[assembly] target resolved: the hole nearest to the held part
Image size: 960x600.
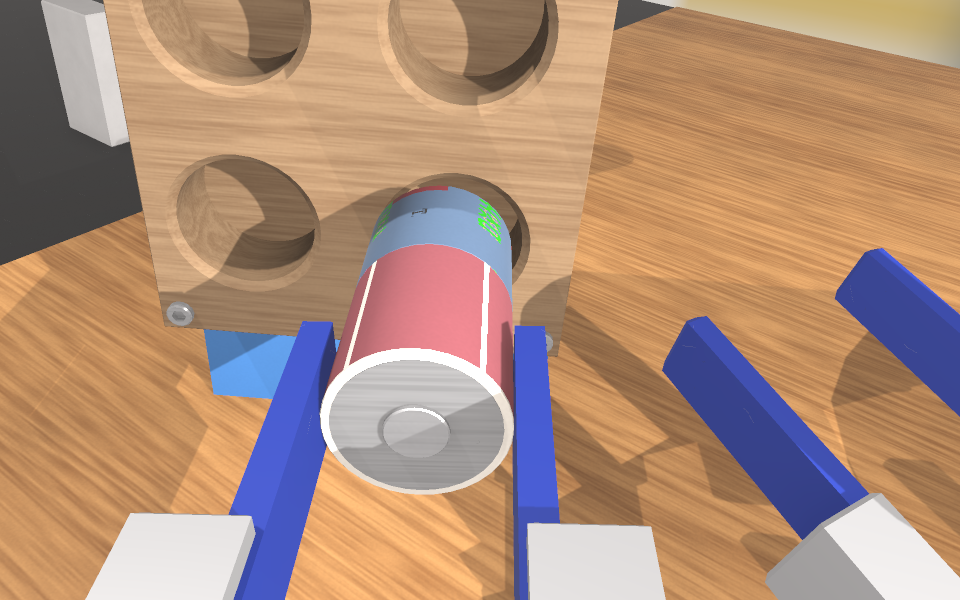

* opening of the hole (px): (453, 243)
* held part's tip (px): (441, 248)
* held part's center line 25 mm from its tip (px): (433, 308)
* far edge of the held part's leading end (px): (434, 305)
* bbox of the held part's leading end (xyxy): [371, 185, 511, 306]
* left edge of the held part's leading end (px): (371, 239)
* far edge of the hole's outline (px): (446, 300)
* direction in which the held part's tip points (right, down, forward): [0.03, -0.56, 0.83]
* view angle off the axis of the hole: 30 deg
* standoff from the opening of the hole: 11.0 mm
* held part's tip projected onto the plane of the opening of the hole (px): (444, 226)

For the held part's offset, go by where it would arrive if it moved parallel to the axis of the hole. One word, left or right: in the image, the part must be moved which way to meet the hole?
right

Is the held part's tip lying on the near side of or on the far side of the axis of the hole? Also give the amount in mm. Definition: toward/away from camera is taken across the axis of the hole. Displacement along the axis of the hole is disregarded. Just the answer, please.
near side, 4.6 mm
